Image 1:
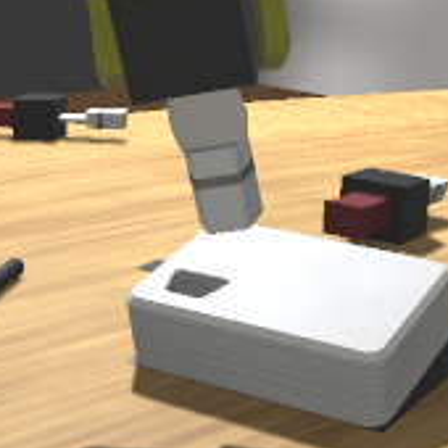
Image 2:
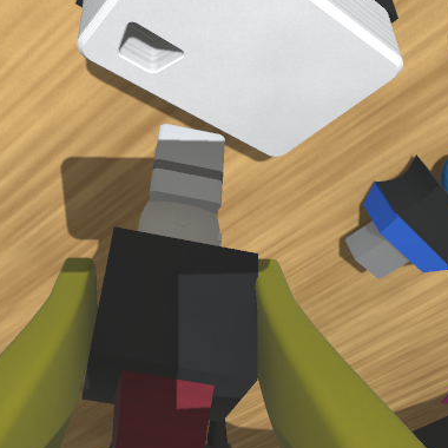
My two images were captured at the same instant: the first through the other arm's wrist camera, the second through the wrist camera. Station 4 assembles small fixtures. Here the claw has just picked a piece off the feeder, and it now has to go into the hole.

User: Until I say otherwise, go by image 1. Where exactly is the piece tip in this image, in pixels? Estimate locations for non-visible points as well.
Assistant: [230, 223]

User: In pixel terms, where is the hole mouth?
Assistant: [193, 284]

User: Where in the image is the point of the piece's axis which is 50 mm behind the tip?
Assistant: [189, 31]

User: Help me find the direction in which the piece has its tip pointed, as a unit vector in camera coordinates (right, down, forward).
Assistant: [0.19, 0.81, 0.55]

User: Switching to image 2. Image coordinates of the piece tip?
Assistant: [189, 142]

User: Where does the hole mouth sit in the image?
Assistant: [147, 51]

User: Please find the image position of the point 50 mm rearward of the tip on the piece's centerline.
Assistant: [169, 321]

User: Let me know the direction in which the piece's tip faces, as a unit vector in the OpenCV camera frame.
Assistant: [0.11, -0.79, 0.60]

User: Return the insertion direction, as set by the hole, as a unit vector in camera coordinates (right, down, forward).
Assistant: [0.01, -0.83, 0.55]

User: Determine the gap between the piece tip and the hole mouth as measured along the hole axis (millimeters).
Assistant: 22 mm

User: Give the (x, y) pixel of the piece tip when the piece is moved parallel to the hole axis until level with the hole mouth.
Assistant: [188, 81]

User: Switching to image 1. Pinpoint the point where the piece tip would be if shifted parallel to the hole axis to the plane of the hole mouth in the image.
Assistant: [238, 298]

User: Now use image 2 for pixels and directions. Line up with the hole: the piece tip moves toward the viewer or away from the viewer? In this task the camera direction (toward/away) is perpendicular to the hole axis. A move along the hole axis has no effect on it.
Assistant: Toward

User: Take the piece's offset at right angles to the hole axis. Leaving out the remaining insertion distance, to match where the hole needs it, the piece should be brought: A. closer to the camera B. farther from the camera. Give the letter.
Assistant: A

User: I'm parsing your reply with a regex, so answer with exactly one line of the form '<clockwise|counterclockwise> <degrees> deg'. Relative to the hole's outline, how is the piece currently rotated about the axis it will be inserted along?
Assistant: counterclockwise 26 deg

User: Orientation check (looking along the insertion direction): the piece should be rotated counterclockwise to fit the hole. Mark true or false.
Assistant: False

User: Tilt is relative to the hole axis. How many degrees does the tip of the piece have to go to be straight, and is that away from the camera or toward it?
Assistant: 4°, toward the camera

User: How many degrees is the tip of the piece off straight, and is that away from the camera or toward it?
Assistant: 4°, away from the camera

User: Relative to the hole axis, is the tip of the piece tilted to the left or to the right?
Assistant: Right
